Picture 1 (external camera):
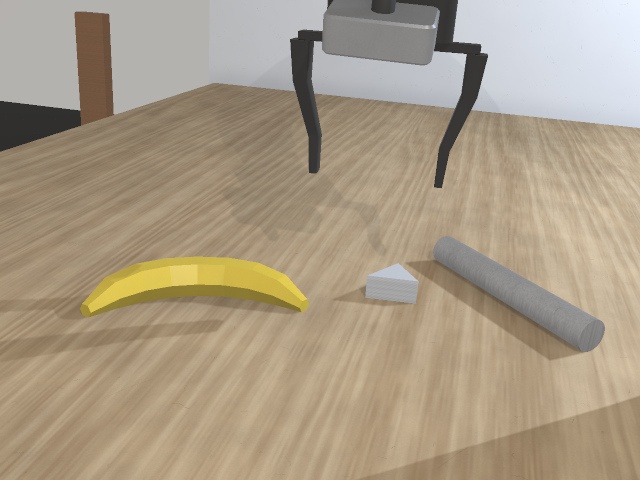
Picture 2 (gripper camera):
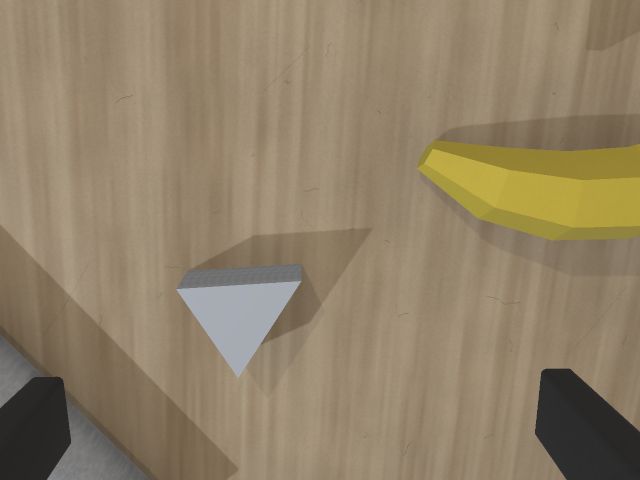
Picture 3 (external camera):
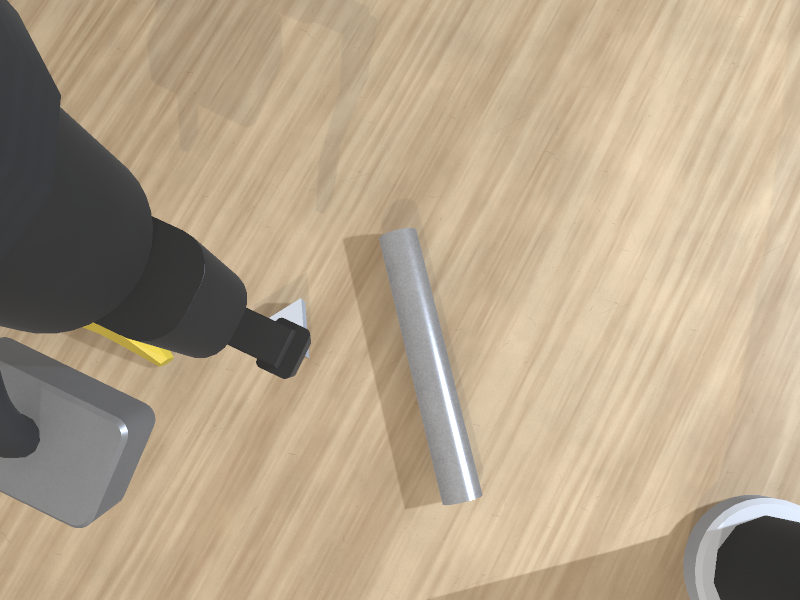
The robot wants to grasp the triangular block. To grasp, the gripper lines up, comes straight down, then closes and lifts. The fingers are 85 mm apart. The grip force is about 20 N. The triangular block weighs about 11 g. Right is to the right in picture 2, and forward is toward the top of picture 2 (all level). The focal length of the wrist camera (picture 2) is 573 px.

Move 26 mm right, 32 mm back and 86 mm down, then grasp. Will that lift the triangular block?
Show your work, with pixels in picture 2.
Open fingertips: (255, 358) and (504, 354)
Their height above the table: 12 mm
Way in: a finger hits the triangular block at (236, 349).
Answer: No

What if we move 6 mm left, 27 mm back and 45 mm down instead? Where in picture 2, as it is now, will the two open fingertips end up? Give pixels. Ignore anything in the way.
(120, 411) and (439, 405)

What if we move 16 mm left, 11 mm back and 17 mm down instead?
(28, 413) and (427, 406)

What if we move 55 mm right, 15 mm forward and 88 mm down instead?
(342, 220) and (601, 217)
